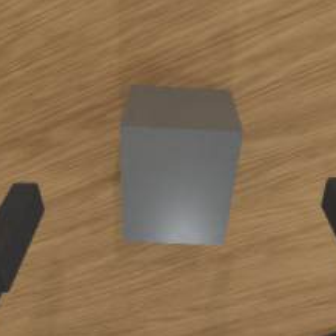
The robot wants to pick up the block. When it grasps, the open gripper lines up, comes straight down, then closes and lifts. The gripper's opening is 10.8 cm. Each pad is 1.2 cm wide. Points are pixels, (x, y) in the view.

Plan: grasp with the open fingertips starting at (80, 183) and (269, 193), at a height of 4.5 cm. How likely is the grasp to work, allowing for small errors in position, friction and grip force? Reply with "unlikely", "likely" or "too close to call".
likely
